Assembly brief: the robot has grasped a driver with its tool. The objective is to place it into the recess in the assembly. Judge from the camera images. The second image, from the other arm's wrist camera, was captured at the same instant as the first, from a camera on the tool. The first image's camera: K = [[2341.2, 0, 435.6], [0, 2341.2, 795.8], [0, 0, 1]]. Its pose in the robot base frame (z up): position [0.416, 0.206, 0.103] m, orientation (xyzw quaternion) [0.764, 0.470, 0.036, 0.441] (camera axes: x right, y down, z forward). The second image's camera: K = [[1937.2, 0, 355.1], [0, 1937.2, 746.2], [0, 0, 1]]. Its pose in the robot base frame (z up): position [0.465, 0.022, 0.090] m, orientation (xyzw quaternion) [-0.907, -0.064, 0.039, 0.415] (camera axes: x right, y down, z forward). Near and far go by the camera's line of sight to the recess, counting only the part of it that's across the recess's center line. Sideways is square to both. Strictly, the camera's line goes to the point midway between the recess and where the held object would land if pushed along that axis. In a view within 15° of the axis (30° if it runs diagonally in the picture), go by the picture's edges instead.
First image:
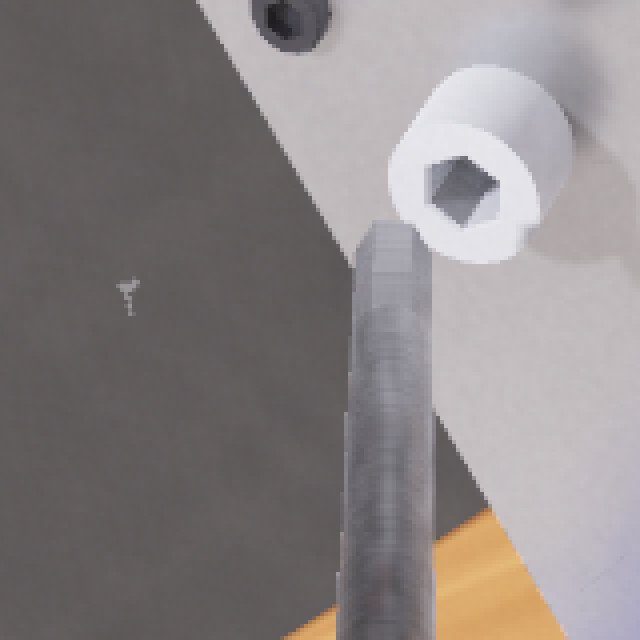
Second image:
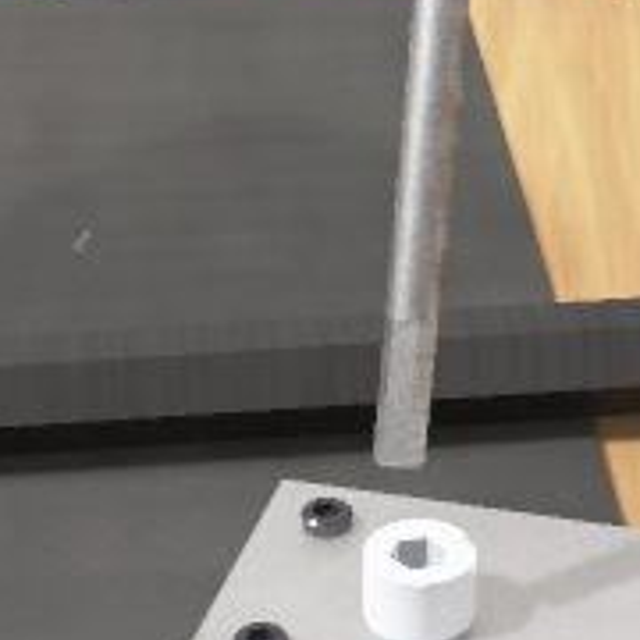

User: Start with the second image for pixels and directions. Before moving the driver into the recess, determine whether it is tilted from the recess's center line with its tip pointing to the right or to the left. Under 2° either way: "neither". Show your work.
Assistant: Tip at [397, 464]
30 mm back along its center line: [440, 8]
If it were straight, that would be at [396, 37]
The difference has a component of 45.0 px to the right
At about 15.96 px/mm, that's 45.0 / 15.96 = 2.8 mm
Its tail end leans asin(2.8 / 30) = 5° that way, so its tip points to the left
Answer: Left

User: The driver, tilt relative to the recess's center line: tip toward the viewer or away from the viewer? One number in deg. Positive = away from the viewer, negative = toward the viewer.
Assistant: -24
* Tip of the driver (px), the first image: [393, 250]
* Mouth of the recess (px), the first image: [463, 194]
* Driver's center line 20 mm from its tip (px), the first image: [389, 450]
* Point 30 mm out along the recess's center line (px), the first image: [214, 582]
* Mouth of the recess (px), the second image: [419, 551]
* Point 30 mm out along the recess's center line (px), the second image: [422, 154]
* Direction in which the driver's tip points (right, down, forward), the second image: [-0.09, 0.95, 0.29]
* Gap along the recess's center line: 7.2 mm
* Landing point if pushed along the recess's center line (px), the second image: [398, 549]
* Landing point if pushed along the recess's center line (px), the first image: [446, 168]
